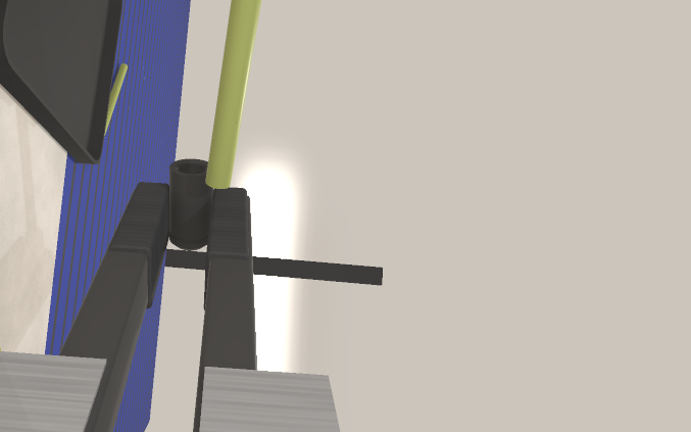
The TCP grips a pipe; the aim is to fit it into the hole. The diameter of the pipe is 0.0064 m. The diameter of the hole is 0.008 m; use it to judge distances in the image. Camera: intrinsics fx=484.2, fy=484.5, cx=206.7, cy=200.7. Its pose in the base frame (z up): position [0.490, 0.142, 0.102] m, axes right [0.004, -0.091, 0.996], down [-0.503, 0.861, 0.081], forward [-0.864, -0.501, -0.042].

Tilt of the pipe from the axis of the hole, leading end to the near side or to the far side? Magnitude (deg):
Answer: 0.6° to the far side
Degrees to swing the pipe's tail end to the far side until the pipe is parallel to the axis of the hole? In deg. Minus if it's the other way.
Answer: 0.6
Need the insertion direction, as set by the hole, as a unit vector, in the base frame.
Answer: [-0.84, 0.54, 0.02]
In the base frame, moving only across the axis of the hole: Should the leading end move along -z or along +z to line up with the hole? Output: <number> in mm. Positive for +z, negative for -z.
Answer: -7.7
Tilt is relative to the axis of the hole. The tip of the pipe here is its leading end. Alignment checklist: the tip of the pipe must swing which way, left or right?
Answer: right
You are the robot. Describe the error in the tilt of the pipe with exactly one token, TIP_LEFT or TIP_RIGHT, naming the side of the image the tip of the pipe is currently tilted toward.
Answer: TIP_LEFT
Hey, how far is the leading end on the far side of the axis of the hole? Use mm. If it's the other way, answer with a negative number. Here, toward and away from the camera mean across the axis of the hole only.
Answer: -10.8
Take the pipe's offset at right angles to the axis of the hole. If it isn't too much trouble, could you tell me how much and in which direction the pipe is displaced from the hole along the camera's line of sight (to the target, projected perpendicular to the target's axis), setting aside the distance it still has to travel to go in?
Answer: 10.8 mm toward the camera
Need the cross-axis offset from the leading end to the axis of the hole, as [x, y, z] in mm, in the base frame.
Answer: [-5.7, -8.6, -7.7]
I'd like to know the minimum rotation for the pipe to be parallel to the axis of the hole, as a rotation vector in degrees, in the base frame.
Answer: [3, 4, 0]
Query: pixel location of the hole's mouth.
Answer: (191, 167)
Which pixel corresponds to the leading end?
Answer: (217, 183)
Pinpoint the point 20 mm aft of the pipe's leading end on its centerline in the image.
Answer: (229, 106)
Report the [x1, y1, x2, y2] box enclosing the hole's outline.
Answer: [177, 161, 206, 173]
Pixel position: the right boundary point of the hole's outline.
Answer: (206, 167)
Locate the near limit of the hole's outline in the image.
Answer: (191, 173)
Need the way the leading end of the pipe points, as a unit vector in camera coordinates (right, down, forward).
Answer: [-0.13, 0.88, 0.46]
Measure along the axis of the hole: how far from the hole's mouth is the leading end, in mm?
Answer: 0.4 mm
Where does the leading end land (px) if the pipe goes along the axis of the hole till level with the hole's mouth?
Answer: (217, 184)
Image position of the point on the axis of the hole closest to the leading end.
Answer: (191, 165)
